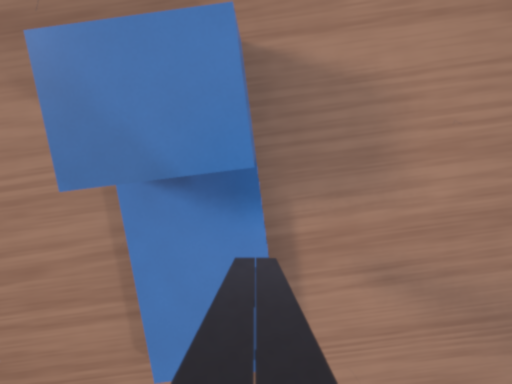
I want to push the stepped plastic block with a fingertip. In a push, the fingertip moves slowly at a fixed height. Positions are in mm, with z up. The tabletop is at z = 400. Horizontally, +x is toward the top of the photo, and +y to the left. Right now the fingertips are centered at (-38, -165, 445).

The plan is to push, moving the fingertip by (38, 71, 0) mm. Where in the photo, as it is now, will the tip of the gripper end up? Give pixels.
(12, 144)

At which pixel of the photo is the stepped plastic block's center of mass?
(180, 165)

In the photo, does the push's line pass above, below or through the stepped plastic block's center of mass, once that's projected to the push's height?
Below it

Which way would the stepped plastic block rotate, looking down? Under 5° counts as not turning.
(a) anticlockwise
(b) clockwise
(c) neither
b
